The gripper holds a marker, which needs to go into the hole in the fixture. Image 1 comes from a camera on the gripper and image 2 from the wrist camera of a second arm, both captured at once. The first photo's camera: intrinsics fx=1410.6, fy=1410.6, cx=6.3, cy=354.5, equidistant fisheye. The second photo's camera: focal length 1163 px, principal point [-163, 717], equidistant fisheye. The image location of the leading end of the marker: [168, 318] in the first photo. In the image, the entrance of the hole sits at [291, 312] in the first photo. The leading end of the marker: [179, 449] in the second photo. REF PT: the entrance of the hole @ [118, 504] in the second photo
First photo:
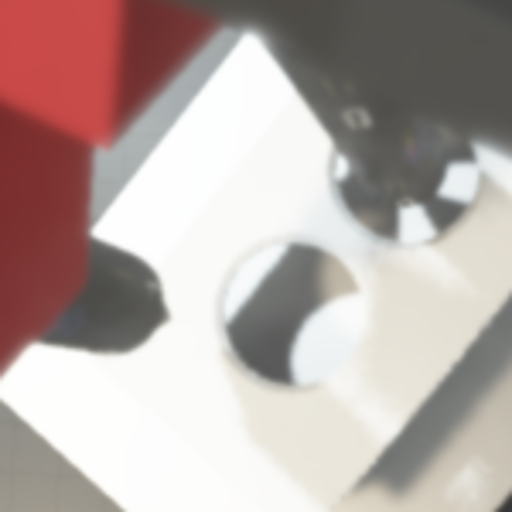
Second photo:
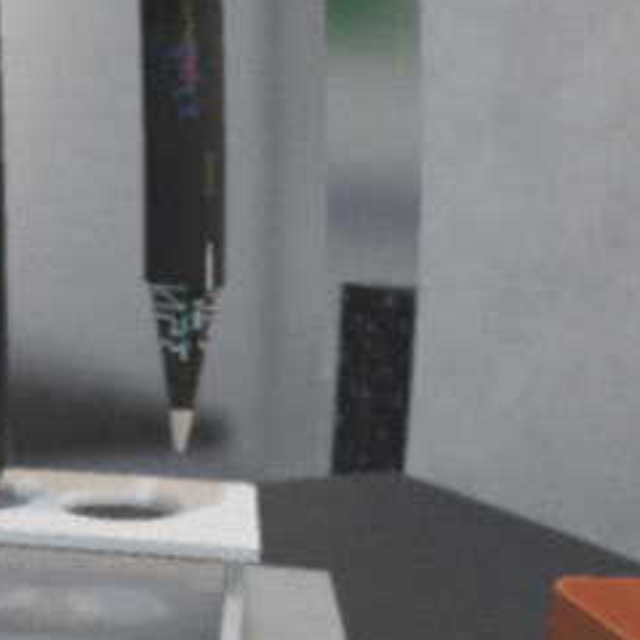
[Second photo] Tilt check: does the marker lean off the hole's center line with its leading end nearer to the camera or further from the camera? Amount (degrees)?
0 deg

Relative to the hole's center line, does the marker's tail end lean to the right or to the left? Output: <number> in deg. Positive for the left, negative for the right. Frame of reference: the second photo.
0

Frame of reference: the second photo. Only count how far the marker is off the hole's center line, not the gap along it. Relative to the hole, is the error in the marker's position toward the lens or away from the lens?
Toward the lens

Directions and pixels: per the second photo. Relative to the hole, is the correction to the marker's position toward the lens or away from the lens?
Away from the lens
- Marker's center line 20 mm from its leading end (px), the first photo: [130, 307]
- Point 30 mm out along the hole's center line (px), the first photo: [253, 295]
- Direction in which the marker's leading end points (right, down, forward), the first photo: [0.36, 0.05, 0.93]
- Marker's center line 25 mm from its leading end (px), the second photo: [183, 303]
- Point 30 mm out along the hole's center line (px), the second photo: [122, 341]
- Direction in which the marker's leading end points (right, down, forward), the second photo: [0.04, 0.91, 0.42]
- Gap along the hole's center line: 13.2 mm
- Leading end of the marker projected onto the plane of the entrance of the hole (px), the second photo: [176, 524]
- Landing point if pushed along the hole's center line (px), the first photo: [190, 324]
